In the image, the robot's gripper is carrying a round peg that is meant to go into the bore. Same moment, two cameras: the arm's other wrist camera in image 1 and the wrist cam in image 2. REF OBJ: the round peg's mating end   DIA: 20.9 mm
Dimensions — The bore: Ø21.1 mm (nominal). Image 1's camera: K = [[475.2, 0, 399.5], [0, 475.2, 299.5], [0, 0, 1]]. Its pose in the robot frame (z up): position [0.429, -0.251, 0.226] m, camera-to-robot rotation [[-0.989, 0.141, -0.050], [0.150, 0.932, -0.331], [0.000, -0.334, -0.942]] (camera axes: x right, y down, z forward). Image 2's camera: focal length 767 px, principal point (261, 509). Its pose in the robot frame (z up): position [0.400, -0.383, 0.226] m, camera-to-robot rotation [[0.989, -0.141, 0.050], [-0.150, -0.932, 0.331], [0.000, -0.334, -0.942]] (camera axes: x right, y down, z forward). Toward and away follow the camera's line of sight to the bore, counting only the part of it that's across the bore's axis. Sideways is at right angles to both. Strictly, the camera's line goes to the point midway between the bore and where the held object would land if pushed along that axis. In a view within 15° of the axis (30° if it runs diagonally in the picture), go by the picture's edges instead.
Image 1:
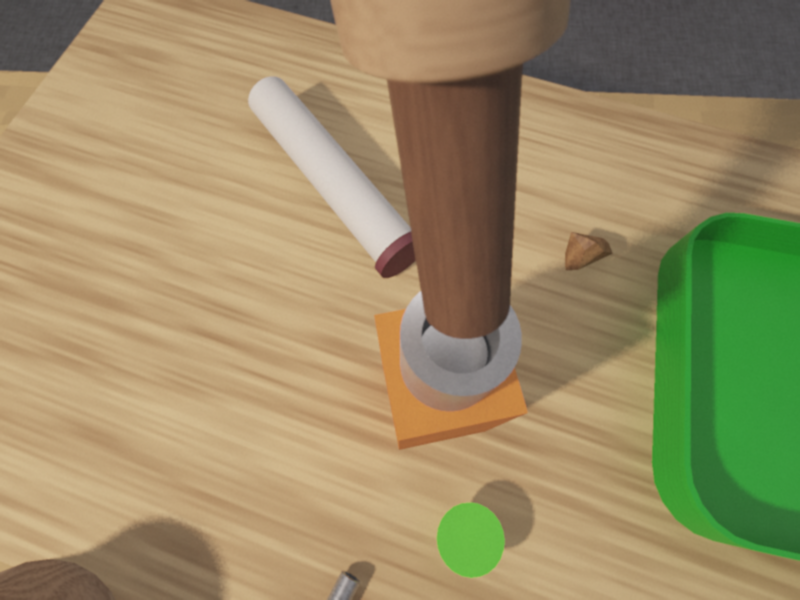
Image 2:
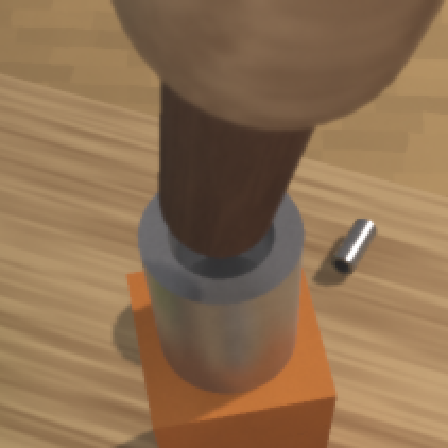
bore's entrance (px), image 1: (460, 334)
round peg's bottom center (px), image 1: (466, 304)
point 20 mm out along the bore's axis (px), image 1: (471, 311)
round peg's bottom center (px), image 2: (217, 198)
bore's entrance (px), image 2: (221, 233)
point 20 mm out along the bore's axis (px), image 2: (215, 154)
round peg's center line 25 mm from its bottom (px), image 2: (232, 134)
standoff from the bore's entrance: 14 mm
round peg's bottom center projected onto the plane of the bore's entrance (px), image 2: (221, 249)
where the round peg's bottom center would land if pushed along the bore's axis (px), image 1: (459, 321)

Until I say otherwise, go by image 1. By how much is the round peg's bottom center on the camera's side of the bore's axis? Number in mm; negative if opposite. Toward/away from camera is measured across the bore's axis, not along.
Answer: -3

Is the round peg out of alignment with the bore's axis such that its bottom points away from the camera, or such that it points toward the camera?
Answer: toward

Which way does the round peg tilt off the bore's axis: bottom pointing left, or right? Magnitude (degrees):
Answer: 16 degrees right

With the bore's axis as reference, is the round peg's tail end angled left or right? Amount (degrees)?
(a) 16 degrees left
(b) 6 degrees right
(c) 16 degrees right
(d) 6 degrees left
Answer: a

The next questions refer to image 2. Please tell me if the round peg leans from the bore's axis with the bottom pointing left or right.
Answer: left

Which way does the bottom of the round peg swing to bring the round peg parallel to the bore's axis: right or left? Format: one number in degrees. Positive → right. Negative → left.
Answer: +6
